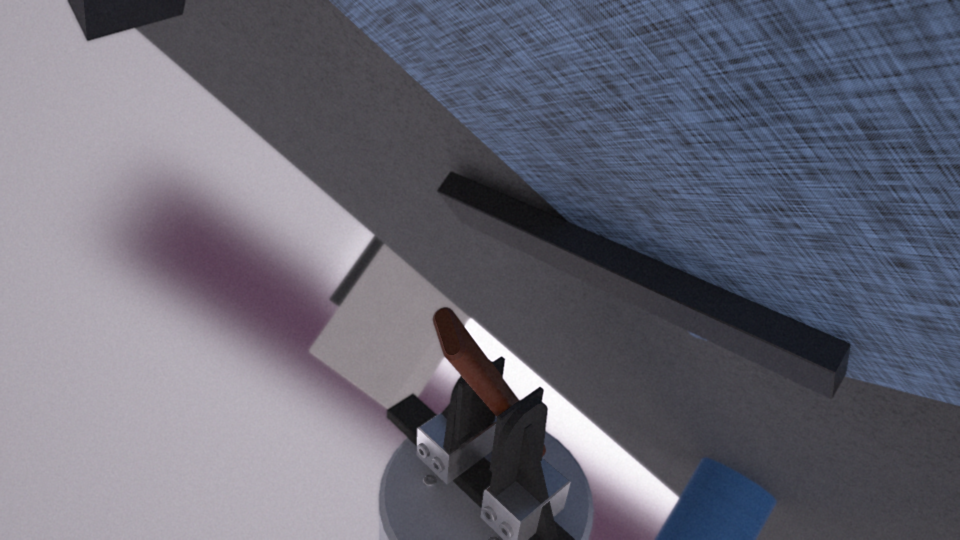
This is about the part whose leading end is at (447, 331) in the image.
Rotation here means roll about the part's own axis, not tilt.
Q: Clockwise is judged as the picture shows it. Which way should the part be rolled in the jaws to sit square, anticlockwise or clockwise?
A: anticlockwise

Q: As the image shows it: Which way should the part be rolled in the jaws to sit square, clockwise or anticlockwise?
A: anticlockwise

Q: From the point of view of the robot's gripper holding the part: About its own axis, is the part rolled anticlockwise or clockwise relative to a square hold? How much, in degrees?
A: anticlockwise, 28°

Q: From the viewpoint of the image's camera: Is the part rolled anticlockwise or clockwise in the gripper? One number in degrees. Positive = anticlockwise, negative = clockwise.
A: -28

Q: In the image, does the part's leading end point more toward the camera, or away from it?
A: toward
